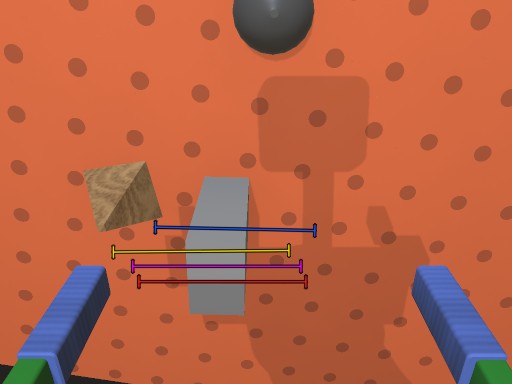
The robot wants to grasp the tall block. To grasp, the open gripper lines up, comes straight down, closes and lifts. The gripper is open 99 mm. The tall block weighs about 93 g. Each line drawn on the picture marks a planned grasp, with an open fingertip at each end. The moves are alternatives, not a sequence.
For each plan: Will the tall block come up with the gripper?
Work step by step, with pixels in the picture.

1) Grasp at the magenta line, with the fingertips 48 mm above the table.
Open fingertips: [132, 266] and [300, 266]
Way in: clear.
The fingers overlap it by 30 mm from their tips.
Width at the pads: 29 mm
Once gripped, the pads press on it head-on.
Weight: about 93 g
Center of mass: [222, 238], 13 mm horizontally from the middle of where it's gripped
The pads can hold that.
Answer: Yes

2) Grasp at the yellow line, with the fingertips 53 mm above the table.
Open fingertips: [113, 252] and [288, 250]
Way in: clear.
The fingers overlap it by 25 mm from their tips.
Width at the pads: 32 mm
Once gripped, the pads press on it head-on.
Weight: about 93 g
Center of mass: [222, 238], 1 mm horizontally from the middle of where it's gripped
The pads can hold that.
Answer: Yes
